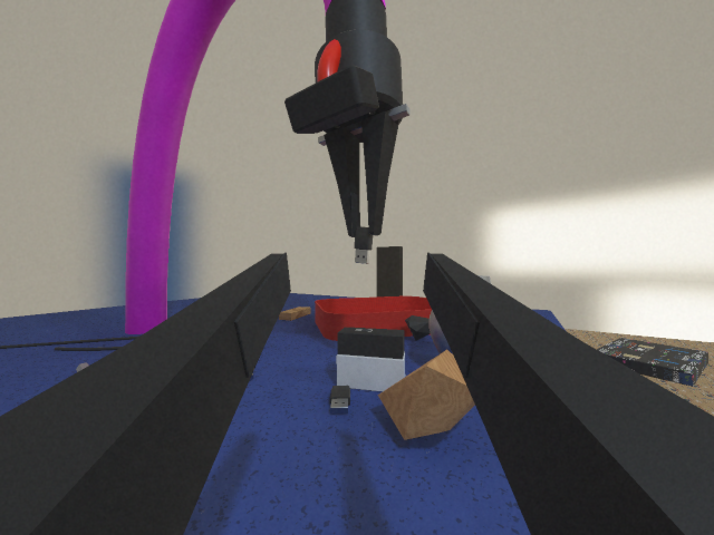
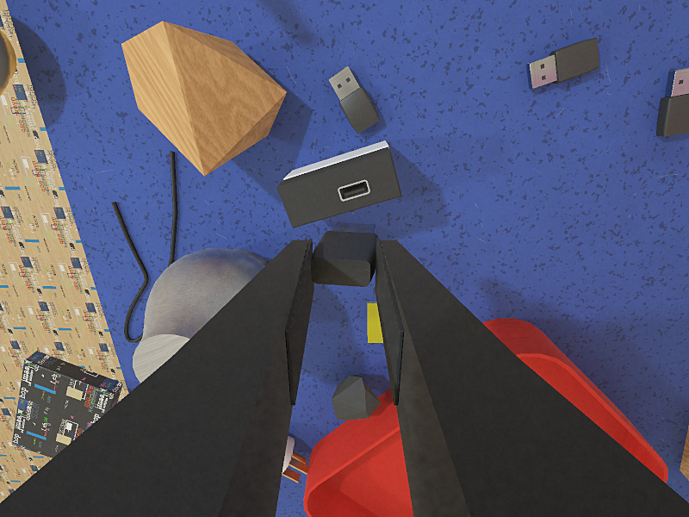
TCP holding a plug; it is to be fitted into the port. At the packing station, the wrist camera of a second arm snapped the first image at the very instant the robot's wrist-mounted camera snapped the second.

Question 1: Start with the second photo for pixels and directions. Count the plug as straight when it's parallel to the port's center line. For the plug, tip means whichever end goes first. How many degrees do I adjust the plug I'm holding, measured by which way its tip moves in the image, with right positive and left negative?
-6°
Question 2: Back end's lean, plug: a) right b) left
b
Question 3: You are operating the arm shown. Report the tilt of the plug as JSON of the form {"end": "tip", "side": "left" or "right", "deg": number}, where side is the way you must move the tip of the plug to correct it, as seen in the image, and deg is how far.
{"end": "tip", "side": "left", "deg": 6}
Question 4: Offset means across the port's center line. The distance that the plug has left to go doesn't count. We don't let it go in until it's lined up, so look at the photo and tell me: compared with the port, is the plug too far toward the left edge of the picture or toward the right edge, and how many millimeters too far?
Toward the right edge, 2 mm
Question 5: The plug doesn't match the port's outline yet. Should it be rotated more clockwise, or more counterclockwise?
It should be rotated more counterclockwise.
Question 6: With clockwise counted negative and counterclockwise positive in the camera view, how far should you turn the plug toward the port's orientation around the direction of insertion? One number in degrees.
+18°
